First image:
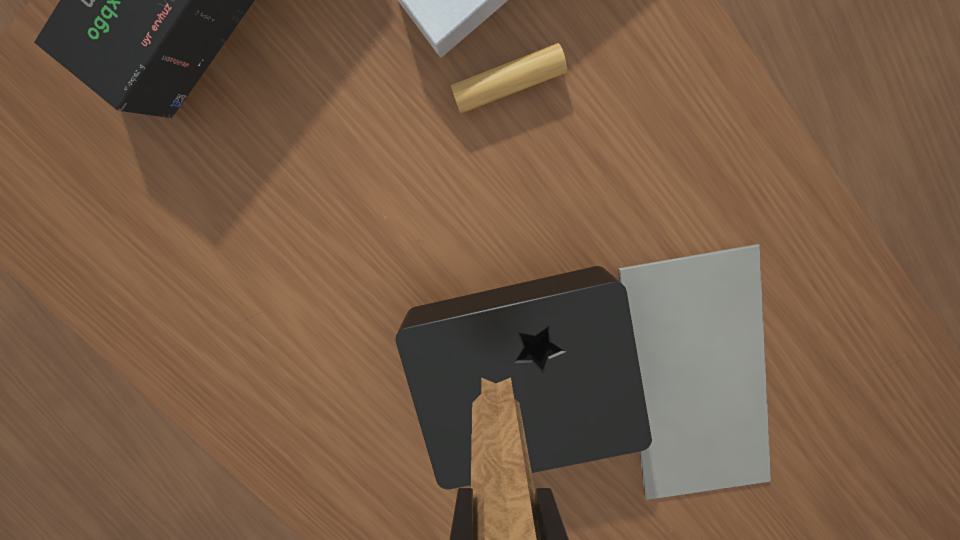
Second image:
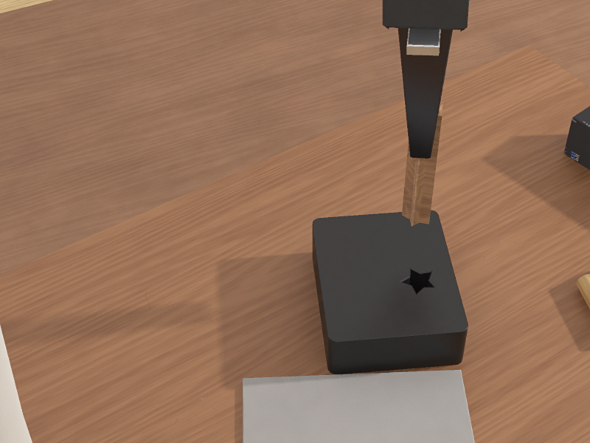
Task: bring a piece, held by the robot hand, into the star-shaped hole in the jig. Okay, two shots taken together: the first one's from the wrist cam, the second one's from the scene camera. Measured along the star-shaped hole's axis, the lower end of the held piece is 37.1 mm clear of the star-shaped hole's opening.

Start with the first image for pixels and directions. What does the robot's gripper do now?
Twist the piece 13.3° anticlockwise, as seen from its rear end. Move the piece 21 mm to the right and 1 mm nearer to the camera. Then push it straight in.
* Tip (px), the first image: [495, 396]
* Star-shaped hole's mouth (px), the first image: [538, 349]
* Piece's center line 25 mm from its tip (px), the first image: [498, 429]
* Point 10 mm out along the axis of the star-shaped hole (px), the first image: [540, 357]
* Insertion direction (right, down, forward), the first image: [0.01, -0.23, 0.97]
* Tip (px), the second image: [417, 216]
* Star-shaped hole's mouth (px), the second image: [418, 280]
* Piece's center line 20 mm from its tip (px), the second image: [419, 194]
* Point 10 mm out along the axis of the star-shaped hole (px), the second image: [420, 269]
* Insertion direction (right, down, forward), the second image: [0.02, 0.70, 0.71]
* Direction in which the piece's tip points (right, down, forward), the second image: [0.01, 0.70, 0.72]
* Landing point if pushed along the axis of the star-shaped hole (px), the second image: [413, 256]
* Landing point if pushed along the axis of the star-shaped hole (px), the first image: [493, 359]
